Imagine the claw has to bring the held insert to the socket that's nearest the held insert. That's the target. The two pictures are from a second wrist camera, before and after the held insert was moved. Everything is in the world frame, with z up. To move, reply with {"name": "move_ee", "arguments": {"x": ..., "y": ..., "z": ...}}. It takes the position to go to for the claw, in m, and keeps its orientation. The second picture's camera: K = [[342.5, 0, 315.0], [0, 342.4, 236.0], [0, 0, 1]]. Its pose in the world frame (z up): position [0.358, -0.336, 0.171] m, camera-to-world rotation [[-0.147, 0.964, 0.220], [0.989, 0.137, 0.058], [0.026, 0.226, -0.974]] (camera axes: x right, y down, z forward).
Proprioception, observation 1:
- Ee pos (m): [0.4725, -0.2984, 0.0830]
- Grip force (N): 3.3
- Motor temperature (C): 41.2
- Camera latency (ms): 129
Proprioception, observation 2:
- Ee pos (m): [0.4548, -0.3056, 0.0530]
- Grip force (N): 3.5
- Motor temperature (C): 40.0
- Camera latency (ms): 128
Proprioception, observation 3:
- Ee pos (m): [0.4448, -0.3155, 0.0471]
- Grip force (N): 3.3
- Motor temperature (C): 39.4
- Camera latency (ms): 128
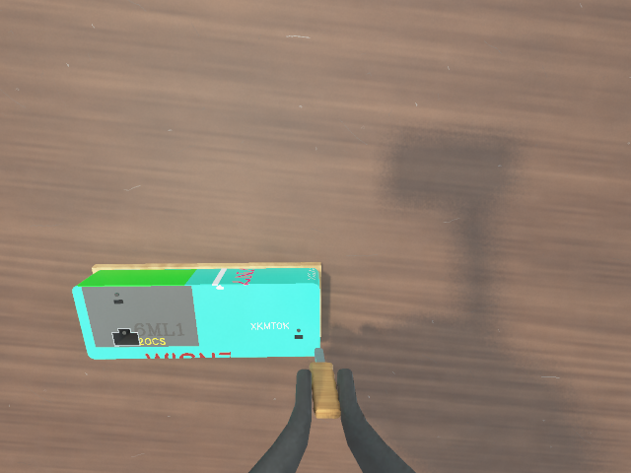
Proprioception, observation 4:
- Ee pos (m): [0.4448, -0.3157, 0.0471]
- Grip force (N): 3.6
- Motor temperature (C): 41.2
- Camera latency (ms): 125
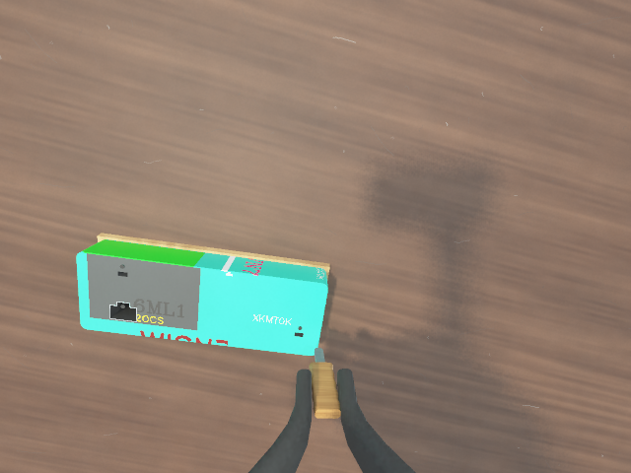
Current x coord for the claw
0.4448
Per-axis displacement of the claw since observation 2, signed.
[-0.0100, -0.0101, -0.0059]
